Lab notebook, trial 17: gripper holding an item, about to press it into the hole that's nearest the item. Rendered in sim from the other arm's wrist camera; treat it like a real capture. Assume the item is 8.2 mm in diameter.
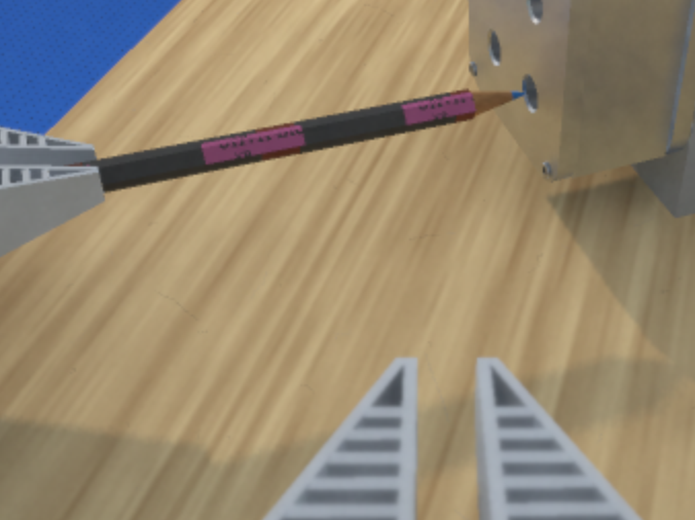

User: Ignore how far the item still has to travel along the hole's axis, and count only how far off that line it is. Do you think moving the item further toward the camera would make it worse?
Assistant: No
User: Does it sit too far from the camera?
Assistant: Yes.
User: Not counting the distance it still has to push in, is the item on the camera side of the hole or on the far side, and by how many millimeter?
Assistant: On the far side, 3.8 mm.
